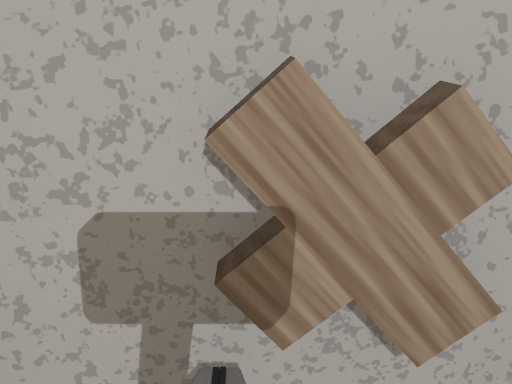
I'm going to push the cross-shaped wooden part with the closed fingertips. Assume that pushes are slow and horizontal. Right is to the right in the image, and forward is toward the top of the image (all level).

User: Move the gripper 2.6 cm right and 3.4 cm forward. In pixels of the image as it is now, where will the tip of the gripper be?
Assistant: [308, 275]

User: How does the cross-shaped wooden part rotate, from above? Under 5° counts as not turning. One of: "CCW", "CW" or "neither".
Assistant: neither

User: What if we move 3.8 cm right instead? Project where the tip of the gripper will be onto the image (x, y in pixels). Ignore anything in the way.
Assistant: [342, 372]

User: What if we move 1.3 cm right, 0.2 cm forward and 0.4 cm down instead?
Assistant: [260, 357]
